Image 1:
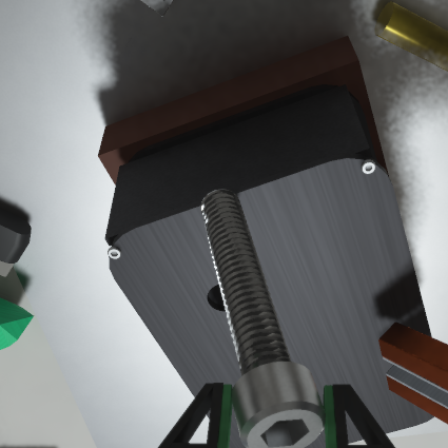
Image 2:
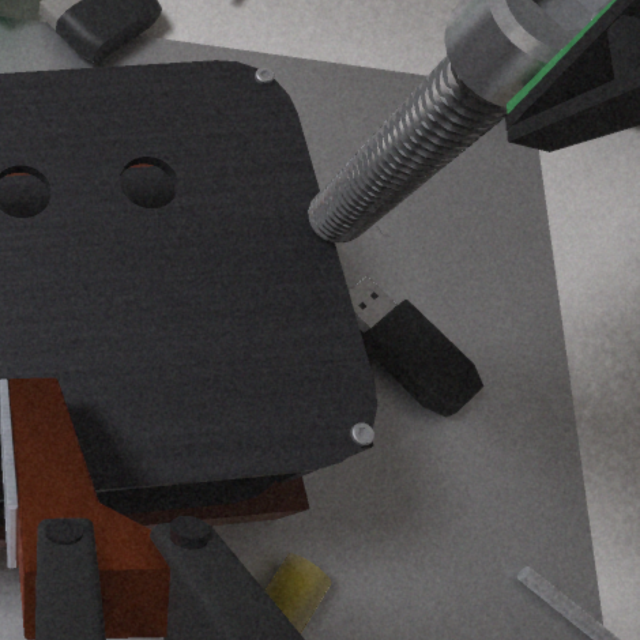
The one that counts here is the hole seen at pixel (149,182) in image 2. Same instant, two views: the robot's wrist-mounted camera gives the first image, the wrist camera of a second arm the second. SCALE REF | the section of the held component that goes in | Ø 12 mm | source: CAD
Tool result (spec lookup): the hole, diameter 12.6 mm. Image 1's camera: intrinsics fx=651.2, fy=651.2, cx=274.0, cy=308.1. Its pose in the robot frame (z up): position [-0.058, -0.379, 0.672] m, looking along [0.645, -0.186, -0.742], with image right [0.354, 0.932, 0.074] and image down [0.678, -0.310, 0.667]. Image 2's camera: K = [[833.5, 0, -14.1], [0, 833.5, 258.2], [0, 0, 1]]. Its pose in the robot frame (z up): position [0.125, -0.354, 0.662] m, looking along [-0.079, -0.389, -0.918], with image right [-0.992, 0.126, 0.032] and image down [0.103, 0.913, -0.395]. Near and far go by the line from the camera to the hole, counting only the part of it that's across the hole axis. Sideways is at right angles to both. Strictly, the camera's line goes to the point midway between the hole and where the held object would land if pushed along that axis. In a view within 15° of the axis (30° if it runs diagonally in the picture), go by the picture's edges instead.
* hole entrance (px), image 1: [225, 297]
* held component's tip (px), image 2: [336, 217]
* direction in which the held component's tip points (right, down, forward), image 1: [-0.22, -0.70, 0.68]
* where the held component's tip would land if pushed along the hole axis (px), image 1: [220, 198]
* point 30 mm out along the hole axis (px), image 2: [184, 102]
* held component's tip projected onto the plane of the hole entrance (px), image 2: [329, 223]
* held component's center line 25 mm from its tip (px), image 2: [383, 172]

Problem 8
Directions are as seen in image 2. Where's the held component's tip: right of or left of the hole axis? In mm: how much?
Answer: 35.9 mm right

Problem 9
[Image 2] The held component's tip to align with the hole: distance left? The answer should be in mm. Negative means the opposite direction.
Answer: 35.9

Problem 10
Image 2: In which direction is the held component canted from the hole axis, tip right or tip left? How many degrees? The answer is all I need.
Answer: 0°
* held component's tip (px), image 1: [220, 204]

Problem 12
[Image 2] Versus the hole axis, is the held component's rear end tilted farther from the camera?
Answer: no

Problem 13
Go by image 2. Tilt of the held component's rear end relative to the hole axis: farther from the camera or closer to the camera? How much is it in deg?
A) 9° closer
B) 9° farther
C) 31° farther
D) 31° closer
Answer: A
